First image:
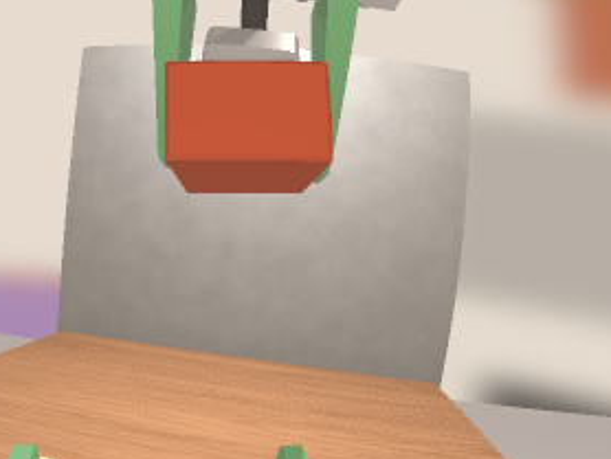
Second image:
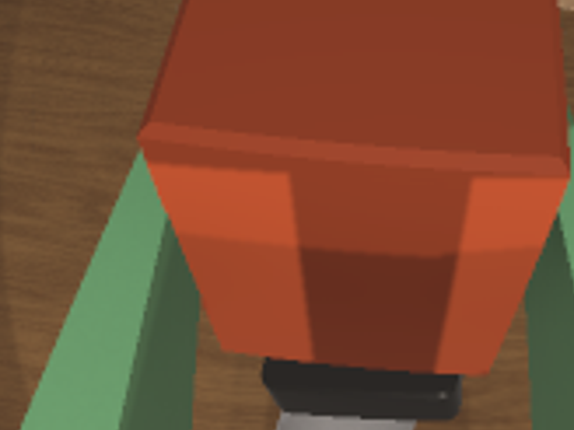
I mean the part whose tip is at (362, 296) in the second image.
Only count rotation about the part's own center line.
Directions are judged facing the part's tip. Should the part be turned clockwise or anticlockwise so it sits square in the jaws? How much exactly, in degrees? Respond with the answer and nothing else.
Clockwise, 6°

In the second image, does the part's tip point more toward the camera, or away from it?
Away

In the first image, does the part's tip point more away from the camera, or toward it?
Toward
